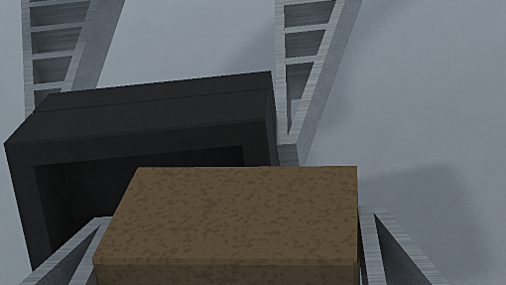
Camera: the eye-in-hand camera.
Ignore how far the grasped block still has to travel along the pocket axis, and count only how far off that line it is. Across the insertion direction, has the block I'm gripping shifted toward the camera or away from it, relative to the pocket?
It has shifted toward the camera.
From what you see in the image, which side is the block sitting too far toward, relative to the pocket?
The right
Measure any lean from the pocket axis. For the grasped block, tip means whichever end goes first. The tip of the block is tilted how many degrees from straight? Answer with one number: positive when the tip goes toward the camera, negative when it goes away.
+6°
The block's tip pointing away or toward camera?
toward
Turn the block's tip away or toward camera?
away
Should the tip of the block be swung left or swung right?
It should be swung left.
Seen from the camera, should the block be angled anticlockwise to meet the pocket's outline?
Yes
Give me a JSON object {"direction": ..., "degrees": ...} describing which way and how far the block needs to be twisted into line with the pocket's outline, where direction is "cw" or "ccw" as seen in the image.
{"direction": "ccw", "degrees": 3}
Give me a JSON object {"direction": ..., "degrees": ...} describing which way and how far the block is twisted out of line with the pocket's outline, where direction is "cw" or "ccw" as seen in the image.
{"direction": "cw", "degrees": 3}
